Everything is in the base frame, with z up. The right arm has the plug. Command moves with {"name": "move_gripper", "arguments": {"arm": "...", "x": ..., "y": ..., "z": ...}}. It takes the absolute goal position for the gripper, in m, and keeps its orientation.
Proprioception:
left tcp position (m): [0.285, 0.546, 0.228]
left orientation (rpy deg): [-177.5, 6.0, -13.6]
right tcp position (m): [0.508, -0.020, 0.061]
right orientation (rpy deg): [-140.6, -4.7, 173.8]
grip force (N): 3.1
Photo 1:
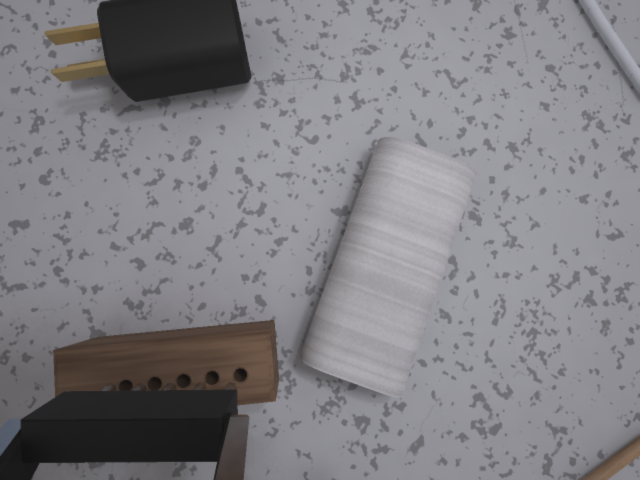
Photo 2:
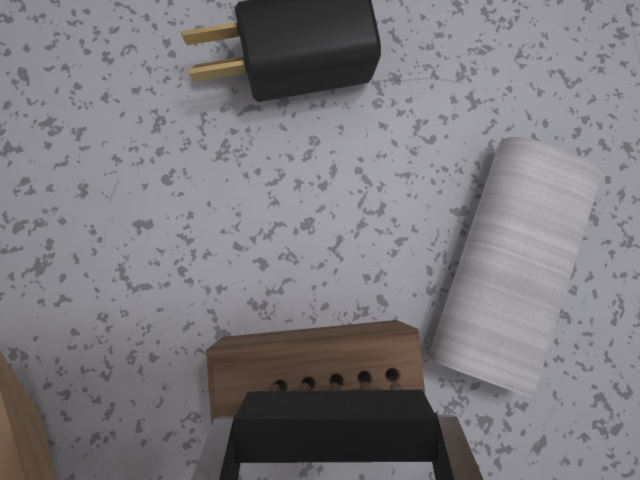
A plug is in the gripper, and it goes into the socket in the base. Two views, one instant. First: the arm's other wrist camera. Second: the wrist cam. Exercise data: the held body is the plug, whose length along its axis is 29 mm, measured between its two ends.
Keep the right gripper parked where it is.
{"name": "move_gripper", "arguments": {"arm": "right", "x": 0.508, "y": -0.020, "z": 0.061}}
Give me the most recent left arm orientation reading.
[-177.5, 6.0, -13.6]
